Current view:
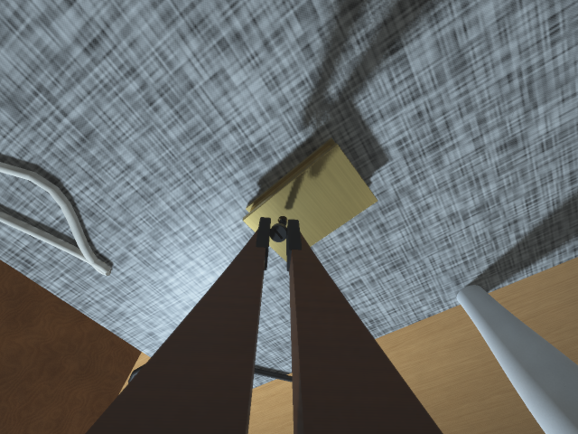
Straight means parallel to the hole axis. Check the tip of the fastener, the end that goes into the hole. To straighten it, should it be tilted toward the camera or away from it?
Toward the camera
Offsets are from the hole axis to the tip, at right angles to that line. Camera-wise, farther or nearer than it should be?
Nearer
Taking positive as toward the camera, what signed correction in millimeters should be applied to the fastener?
-2.3 mm
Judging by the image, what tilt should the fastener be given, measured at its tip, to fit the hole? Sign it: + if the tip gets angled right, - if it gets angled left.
-5.0°
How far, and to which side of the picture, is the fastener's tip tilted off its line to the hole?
5.0° to the right
